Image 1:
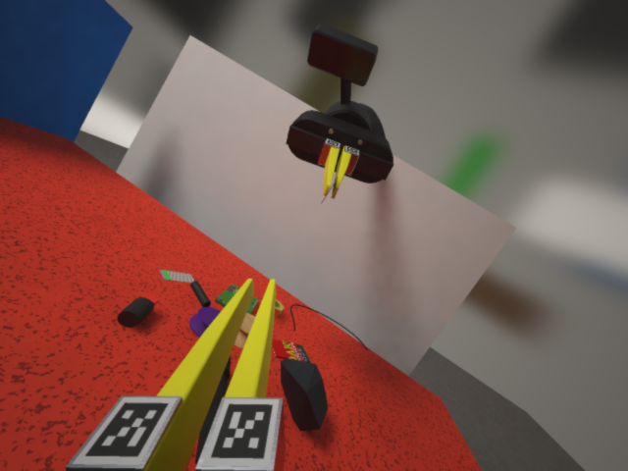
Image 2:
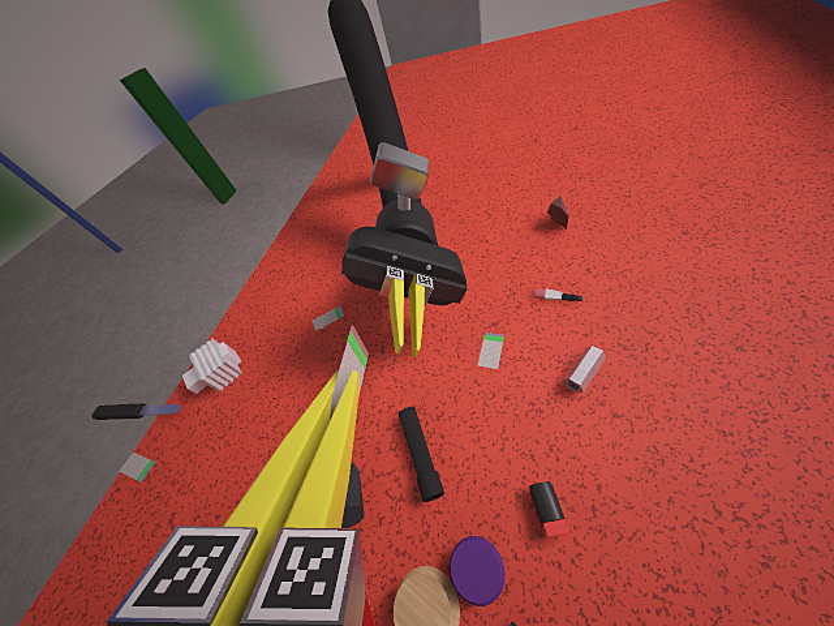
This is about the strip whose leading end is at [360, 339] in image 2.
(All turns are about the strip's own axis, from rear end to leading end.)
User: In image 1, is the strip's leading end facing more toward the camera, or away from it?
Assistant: Toward

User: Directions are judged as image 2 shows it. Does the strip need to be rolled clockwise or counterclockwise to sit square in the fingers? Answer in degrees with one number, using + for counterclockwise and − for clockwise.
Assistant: -13.2

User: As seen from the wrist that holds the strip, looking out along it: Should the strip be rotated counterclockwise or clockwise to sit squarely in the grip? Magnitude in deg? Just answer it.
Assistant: 13.2 degrees clockwise
